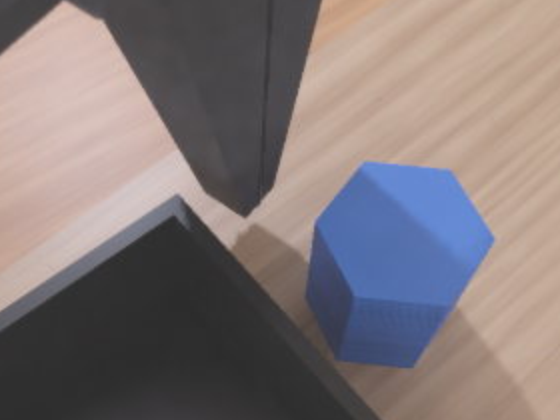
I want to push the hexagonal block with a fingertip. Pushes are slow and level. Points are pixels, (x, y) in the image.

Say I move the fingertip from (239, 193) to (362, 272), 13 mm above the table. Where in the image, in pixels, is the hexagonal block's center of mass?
(389, 271)

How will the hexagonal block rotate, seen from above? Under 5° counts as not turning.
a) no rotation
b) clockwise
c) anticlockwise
a
